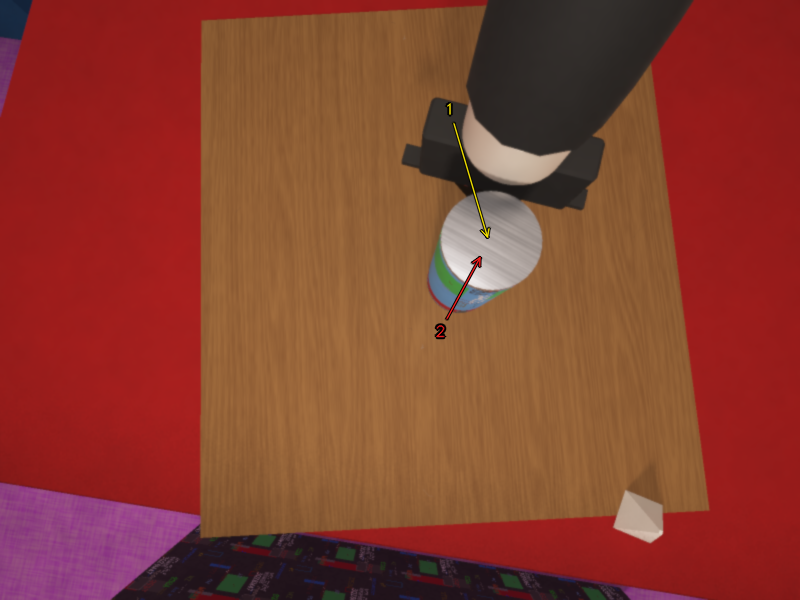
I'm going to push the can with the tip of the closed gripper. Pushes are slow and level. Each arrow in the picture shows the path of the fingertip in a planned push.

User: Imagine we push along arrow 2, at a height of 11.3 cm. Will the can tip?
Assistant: Yes
